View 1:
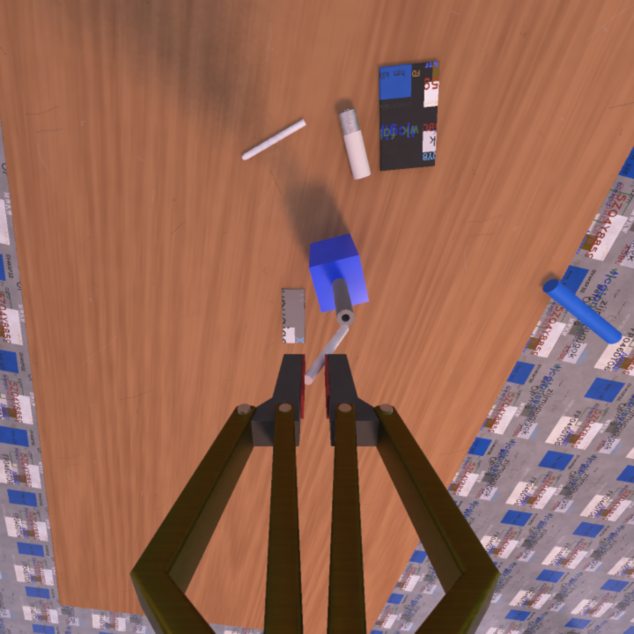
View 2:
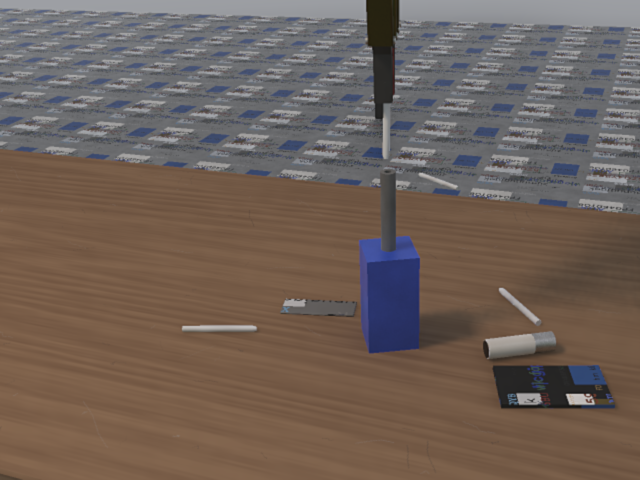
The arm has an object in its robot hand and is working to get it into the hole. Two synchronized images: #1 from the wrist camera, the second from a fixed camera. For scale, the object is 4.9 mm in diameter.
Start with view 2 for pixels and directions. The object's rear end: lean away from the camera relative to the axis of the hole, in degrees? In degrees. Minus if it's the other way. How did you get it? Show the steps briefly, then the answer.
If it were straight, the object would be seen about 70° from end-on
It's seen about 92° from end-on
Its rear end leans 92 - 70 = 22° further from the camera, so its tip points nearer to the camera
=> +22

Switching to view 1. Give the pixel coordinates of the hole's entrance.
[345, 317]

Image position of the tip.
[346, 326]

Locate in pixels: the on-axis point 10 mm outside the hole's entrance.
[346, 325]

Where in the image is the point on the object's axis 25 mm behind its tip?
[331, 346]

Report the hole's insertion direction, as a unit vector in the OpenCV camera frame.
[0.00, -0.42, 0.91]

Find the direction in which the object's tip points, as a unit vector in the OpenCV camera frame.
[0.37, -0.39, 0.84]

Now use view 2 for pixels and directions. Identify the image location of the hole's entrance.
[387, 171]

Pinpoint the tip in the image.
[385, 159]

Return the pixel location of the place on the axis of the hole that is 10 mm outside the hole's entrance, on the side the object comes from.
[387, 157]

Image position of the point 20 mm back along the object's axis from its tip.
[386, 129]

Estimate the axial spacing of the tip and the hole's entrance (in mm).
9.0

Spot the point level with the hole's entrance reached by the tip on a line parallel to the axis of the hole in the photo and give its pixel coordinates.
[386, 171]

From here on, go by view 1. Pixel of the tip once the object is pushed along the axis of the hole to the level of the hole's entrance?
[344, 319]

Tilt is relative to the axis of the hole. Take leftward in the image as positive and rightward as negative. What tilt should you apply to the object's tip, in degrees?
21°

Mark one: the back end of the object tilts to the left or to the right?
left
